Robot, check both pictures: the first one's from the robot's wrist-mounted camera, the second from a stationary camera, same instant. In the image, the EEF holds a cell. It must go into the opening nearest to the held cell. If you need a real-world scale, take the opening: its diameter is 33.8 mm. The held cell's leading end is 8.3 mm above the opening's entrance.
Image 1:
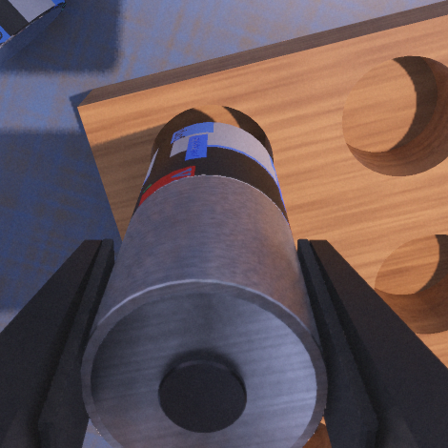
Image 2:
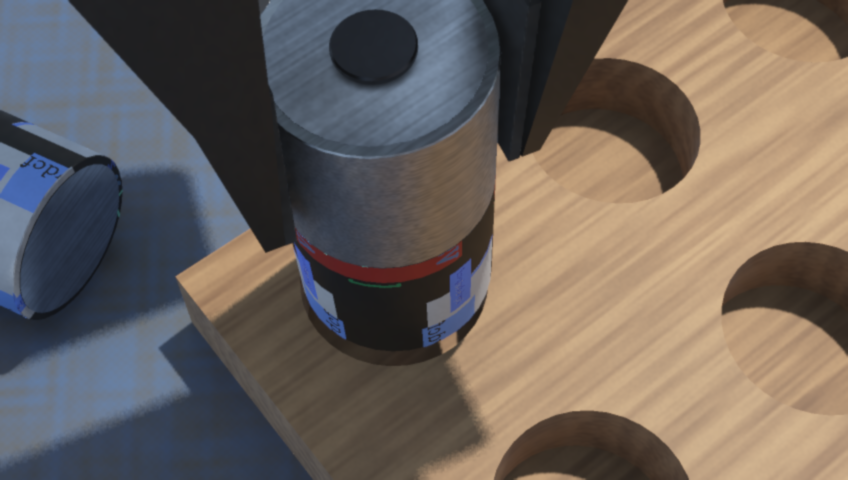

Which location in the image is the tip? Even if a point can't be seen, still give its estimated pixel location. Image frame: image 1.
(211, 182)

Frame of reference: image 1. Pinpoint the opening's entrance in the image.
(211, 164)

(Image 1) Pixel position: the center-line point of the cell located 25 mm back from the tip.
(209, 237)

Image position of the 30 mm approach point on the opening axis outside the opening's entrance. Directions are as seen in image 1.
(214, 222)

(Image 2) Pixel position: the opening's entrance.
(394, 279)

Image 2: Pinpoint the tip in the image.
(396, 264)

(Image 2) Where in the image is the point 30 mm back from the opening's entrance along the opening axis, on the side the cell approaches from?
(392, 192)

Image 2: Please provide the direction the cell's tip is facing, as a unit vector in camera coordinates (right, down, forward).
[0.03, 0.47, 0.88]

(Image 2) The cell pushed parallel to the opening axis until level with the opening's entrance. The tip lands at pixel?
(396, 286)

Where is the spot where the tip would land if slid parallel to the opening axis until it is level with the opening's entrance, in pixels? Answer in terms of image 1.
(211, 168)

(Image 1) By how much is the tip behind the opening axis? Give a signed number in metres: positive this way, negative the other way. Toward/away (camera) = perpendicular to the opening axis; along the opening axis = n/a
0.0014

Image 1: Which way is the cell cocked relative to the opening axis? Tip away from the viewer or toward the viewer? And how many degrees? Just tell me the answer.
0°

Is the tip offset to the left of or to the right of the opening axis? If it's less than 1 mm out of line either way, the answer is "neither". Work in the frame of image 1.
neither

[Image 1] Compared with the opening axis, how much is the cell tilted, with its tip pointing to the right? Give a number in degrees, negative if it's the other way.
2

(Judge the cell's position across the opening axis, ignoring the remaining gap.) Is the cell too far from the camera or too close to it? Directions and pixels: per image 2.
Too close to the camera, by 1.4 mm.

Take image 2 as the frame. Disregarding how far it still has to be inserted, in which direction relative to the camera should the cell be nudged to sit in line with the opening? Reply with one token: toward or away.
away
